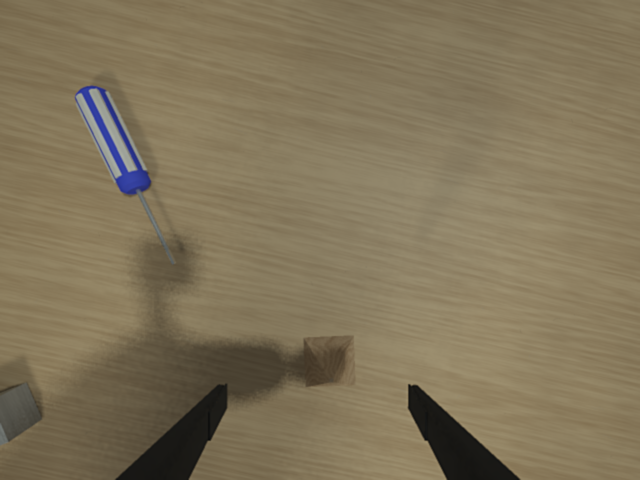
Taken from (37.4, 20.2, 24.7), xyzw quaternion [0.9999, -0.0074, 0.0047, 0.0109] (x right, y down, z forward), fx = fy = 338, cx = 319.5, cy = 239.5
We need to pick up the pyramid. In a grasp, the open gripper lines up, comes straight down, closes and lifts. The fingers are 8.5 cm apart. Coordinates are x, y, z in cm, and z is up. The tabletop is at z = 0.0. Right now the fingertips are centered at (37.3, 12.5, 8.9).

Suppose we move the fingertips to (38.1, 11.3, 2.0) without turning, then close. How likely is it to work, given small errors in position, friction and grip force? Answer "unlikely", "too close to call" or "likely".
too close to call

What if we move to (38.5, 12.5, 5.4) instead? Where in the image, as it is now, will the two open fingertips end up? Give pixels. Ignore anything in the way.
(264, 365) and (411, 366)

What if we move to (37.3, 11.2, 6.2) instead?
(241, 396) and (394, 396)
